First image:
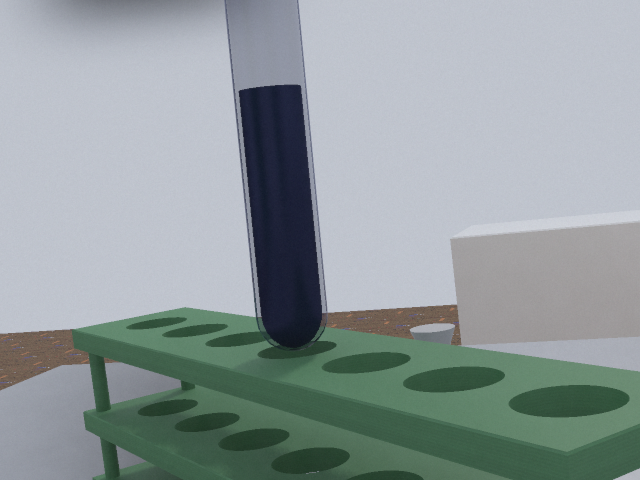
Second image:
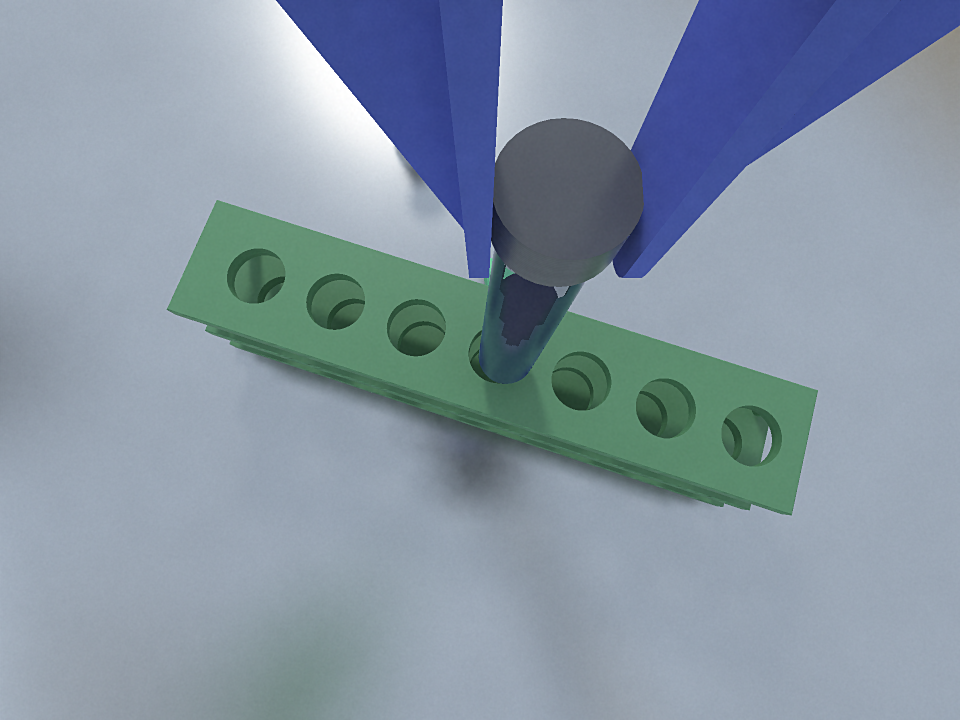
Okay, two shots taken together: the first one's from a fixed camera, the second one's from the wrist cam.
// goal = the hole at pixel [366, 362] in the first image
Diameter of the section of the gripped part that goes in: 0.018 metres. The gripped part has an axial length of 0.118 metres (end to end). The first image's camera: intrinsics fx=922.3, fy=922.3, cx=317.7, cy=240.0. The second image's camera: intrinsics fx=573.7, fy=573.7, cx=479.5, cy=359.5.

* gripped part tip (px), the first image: [295, 349]
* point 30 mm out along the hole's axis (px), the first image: [350, 231]
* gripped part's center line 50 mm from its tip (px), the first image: [275, 149]
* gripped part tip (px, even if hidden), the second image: [504, 362]
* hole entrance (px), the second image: [581, 380]
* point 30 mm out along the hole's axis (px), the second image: [600, 363]
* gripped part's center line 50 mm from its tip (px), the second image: [519, 321]
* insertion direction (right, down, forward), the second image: [-0.01, 0.20, 0.98]
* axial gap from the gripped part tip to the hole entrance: 0.7 mm
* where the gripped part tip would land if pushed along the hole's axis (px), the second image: [504, 362]
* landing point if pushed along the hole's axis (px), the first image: [295, 352]
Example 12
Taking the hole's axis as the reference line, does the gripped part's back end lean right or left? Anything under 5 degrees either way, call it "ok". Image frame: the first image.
ok
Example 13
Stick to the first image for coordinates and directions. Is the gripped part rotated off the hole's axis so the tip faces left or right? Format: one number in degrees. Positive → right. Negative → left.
-1
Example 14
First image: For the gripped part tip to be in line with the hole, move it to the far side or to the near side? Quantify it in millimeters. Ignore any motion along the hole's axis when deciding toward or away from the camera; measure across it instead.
near side, 21.4 mm
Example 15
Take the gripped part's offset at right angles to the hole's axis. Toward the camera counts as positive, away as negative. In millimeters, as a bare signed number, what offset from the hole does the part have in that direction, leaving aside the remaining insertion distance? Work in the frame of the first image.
-21.4
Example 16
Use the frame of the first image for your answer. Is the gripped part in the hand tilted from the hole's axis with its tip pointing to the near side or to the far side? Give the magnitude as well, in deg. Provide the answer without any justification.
0 degrees
